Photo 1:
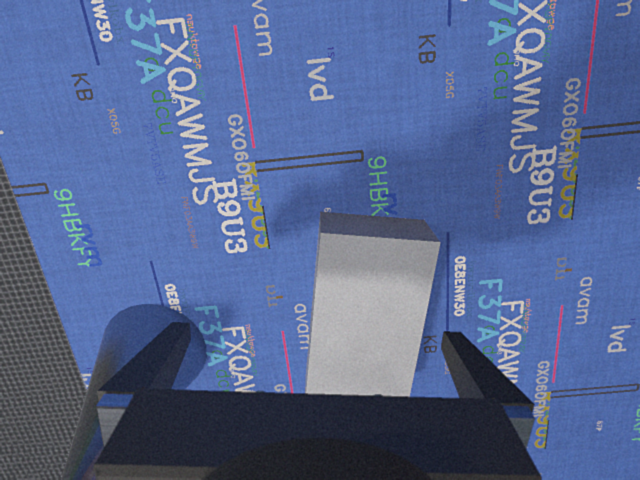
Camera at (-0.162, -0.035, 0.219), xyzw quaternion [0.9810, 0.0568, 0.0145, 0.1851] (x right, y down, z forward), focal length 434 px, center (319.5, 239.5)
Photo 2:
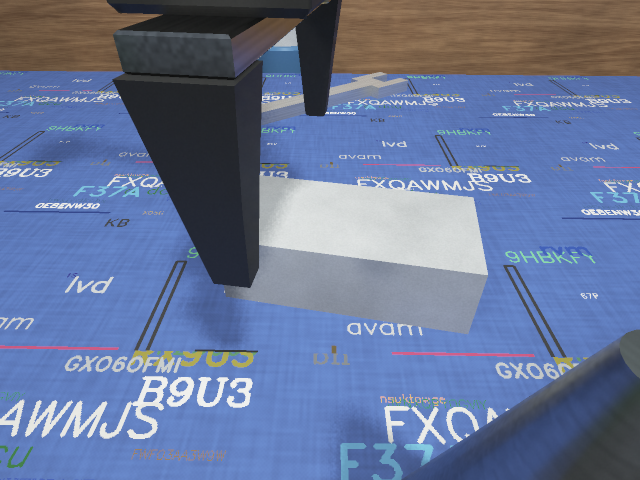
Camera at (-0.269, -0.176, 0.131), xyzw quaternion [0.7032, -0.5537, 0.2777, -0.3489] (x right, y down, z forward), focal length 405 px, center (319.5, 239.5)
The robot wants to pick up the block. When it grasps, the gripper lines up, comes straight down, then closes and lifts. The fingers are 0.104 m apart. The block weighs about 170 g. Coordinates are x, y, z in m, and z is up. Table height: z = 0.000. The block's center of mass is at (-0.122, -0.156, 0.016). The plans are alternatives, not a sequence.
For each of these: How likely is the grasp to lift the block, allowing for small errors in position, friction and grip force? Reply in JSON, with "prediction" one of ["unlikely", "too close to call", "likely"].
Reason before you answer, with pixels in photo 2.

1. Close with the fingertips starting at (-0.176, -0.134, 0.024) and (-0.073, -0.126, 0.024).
Open fingertips: (264, 309) and (314, 173)
Their height above the table: 0.024 m
Way in: clear.
The fingers overlap it by 0.008 m from their tips.
Width at the pads: 0.055 m
Once gripped, the pads press on it head-on.
Weight: about 170 g
Center of mass: (352, 246), 0.026 m horizontally from the middle of where it's gripped
The pads can hold that.
Answer: {"prediction": "likely"}

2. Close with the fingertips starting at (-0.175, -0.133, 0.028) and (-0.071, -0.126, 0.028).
Open fingertips: (264, 299) and (314, 166)
Their height above the table: 0.028 m
Way in: clear.
The fingers overlap it by 0.004 m from their tips.
Width at the pads: 0.055 m
Once gripped, the pads press on it head-on.
Weight: about 170 g
Center of mass: (352, 246), 0.027 m horizontally from the middle of where it's gripped
The pads can hold that.
Answer: {"prediction": "likely"}
